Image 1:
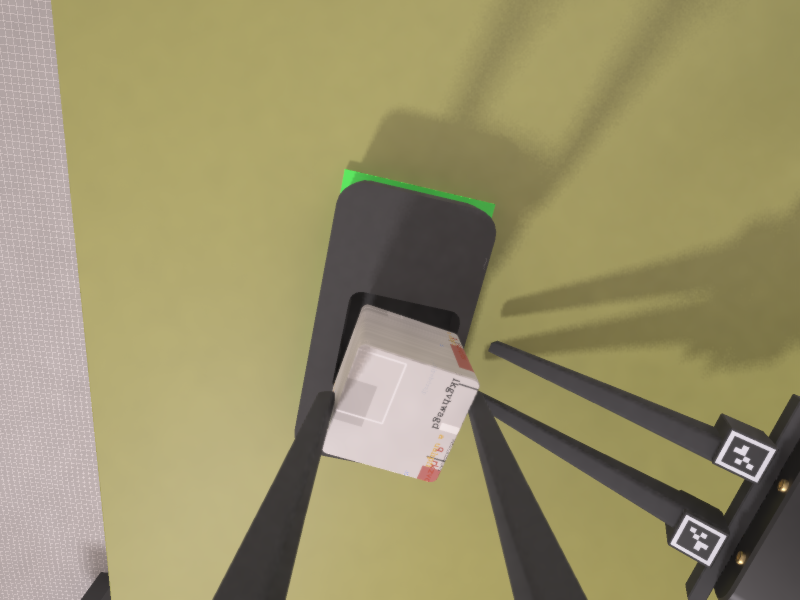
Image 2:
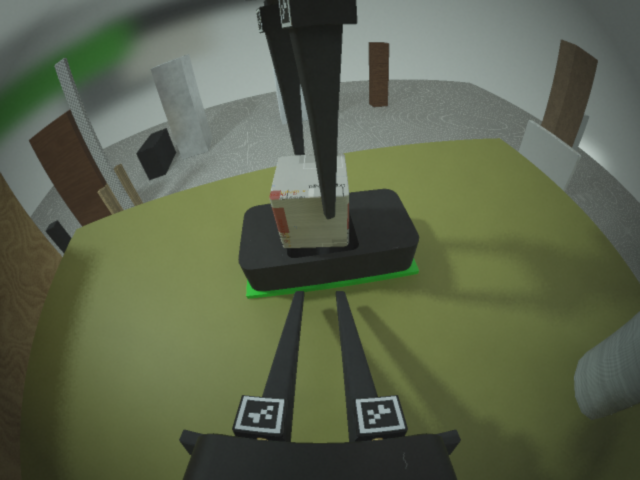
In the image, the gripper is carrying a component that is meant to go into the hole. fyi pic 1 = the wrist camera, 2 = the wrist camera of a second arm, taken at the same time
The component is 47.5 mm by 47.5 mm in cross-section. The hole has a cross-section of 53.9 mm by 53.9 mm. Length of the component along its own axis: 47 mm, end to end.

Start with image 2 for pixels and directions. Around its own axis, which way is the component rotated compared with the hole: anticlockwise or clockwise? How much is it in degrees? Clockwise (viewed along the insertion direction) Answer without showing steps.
clockwise, 8°
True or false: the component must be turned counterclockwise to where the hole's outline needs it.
True
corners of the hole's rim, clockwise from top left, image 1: (351,289), (462,313), (435,412), (330,390)
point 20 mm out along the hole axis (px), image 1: (394,371)
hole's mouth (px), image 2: (319,228)
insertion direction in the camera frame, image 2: [0.08, 0.67, 0.74]
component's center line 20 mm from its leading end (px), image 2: (313,204)
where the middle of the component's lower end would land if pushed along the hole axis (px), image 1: (395,358)
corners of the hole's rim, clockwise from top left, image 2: (285,211), (346,202), (360,248), (287,259)
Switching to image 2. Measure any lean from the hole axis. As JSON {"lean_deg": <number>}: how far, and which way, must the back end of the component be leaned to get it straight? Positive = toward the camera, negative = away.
{"lean_deg": -3}
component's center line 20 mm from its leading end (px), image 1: (396,383)
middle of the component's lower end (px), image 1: (394,363)
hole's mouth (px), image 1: (395,353)
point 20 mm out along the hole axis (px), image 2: (317,209)
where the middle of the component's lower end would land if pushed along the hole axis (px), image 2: (316,229)
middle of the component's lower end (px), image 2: (315,223)
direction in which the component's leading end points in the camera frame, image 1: [-0.05, -0.29, 0.95]
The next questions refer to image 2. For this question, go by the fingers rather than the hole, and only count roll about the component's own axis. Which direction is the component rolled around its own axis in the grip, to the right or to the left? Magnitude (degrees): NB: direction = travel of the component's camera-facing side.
left, 20°
